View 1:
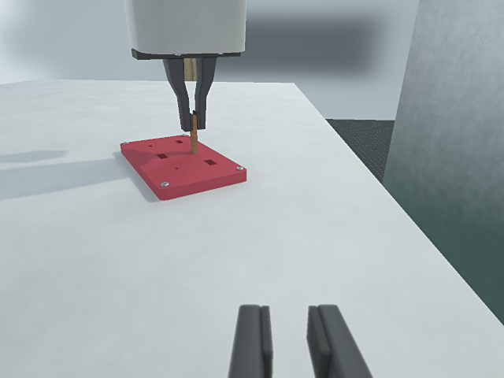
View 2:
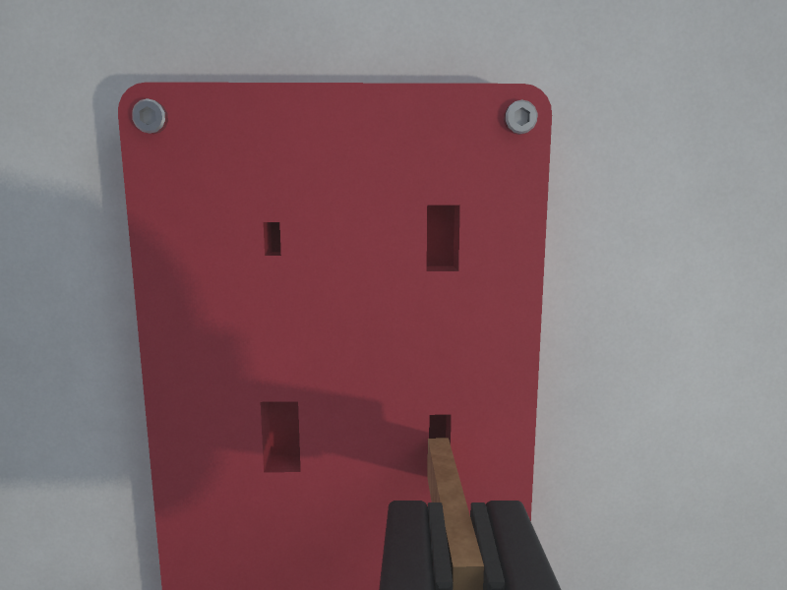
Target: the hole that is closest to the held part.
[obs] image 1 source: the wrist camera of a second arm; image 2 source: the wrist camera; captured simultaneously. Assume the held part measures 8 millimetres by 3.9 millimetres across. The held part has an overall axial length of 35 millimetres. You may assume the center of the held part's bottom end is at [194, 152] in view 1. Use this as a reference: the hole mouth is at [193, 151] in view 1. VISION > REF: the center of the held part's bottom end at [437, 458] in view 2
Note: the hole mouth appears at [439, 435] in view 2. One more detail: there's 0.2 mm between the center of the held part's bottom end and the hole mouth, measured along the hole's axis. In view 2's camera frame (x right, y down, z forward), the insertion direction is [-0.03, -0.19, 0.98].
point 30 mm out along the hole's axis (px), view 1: [191, 119]
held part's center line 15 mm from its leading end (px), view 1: [193, 136]
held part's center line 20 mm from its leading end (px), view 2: [452, 523]
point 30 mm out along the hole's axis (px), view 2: [465, 534]
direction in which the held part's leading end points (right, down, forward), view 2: [-0.02, -0.20, 0.98]
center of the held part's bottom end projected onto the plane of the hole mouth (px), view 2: [437, 457]
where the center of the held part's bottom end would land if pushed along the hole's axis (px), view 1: [194, 152]

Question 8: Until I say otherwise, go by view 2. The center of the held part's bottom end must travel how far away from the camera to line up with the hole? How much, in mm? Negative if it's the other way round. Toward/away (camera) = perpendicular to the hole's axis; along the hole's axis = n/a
-4.3

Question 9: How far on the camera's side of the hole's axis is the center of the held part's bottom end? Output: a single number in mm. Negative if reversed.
-4.3

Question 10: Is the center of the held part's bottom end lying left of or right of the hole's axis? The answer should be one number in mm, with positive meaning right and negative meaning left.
-1.4

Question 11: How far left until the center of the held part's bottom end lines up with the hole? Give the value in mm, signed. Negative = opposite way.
-1.4

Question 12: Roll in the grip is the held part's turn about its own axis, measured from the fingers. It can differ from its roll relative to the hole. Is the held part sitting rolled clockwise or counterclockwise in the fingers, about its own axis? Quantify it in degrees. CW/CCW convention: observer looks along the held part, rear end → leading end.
0.1 deg counterclockwise

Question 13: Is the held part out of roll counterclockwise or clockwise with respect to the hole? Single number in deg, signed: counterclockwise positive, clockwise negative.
0.0

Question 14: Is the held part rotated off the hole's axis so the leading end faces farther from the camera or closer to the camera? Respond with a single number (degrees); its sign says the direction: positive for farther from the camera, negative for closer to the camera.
-0.9
